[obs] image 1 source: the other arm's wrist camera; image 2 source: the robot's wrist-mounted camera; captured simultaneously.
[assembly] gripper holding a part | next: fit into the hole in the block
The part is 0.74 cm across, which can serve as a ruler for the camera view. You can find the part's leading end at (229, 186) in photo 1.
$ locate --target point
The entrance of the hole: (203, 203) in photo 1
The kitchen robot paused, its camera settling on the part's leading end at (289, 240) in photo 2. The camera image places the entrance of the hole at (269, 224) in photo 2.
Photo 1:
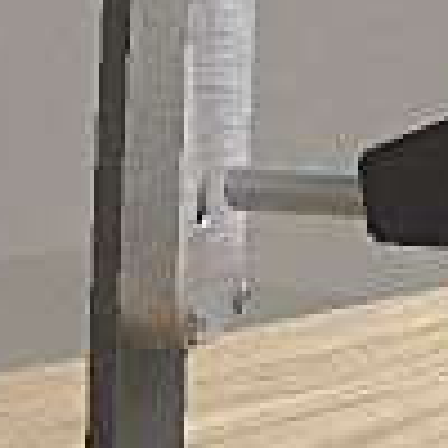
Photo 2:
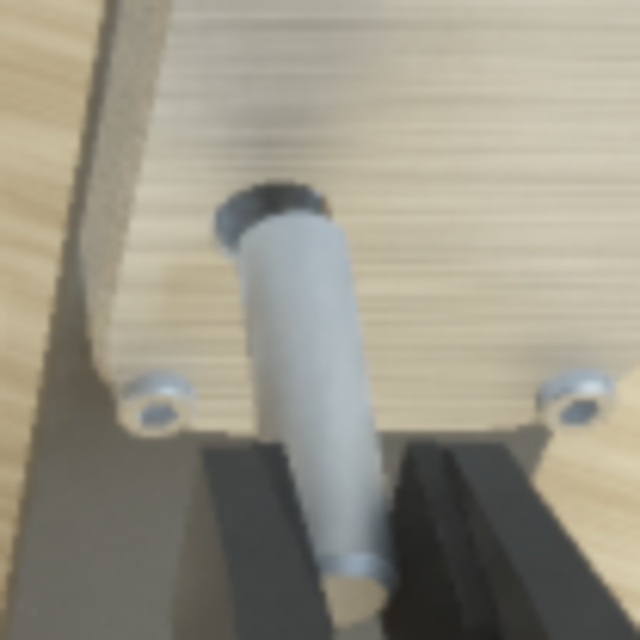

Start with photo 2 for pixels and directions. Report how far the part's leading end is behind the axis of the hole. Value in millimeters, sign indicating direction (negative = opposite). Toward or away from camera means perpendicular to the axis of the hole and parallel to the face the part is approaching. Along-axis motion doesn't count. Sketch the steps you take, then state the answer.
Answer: Photo 2: tip at (289, 240), hole at (269, 224)
Photo 1: tip at (229, 186), hole at (203, 203)
Let g be the gap along the axis, d the offset away from photo 2's camera, and s the offset to the right in photo 2
s ≈ 1.1 mm
In photo 2 it looks 1.3 mm out along the axis: 0.75 g + 0.66 d = 1.3
In photo 1 it looks -3.0 mm across the axis (down is positive): 0.92 d - 0.39 s = -3.0
Solving: g = 4.2 mm, d = -2.8 mm
Answer: -2.8
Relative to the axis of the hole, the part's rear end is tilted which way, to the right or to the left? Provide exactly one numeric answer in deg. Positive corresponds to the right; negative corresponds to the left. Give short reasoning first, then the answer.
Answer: Tip at (289, 240)
20 mm back along its center line: (322, 475)
If it were straight, that would be at (335, 476)
The difference has a component of 12.6 px to the left
At about 16.2 px/mm, that's 12.6 / 16.2 = 0.8 mm
Its rear end leans asin(0.8 / 20) = 2° that way, so its tip points to the right
Answer: -2
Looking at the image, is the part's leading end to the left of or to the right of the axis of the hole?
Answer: Right
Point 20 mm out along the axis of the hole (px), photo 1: (324, 211)
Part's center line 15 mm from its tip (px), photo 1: (320, 192)
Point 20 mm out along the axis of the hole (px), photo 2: (312, 452)
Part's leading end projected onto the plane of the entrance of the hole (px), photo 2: (280, 195)
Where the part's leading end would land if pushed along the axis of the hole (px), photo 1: (204, 185)
